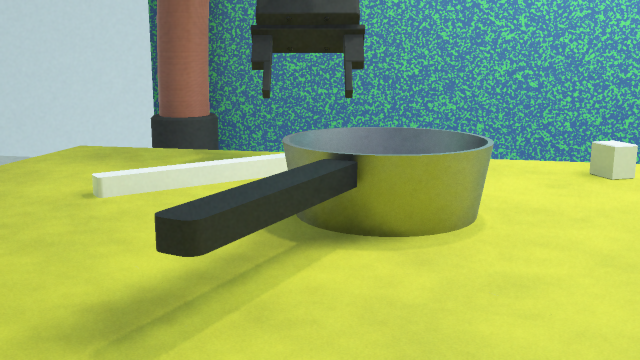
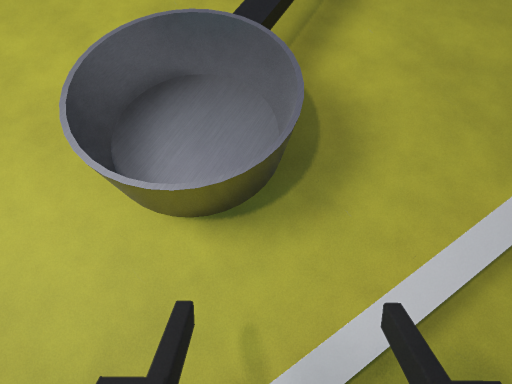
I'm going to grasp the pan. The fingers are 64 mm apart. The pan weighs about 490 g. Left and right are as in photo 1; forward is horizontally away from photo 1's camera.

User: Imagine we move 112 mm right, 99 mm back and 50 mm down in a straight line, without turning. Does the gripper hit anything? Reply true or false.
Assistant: true
